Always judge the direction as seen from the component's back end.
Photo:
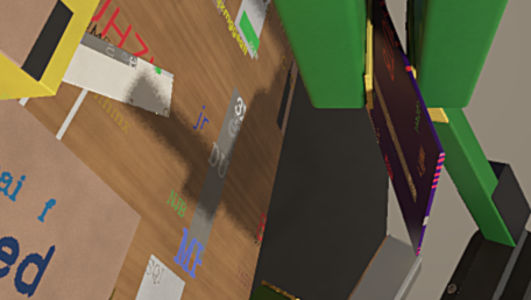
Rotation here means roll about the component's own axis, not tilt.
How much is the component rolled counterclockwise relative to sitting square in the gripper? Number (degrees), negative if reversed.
18
